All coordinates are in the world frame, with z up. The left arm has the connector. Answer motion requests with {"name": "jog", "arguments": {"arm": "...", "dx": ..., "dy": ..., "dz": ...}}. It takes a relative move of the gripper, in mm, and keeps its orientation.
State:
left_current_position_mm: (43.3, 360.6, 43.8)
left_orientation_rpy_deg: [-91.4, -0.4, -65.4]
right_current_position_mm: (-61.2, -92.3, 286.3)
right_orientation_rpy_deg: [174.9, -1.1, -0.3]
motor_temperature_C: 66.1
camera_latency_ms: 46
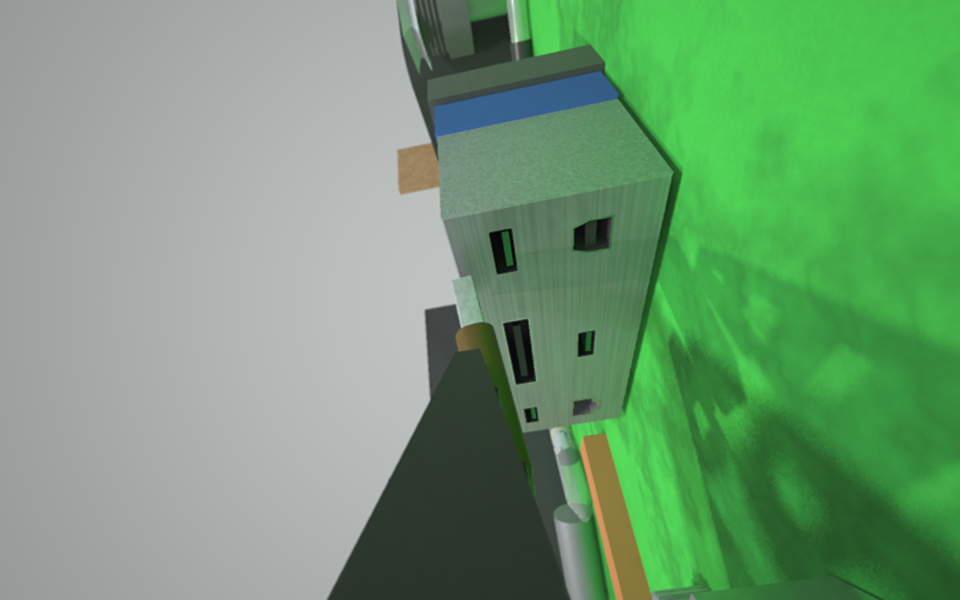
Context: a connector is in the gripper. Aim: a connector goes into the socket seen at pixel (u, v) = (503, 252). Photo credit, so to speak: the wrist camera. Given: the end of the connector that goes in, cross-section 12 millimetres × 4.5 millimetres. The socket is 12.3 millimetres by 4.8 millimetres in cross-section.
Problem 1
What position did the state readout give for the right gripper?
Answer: (-61.2, -92.3, 286.3)
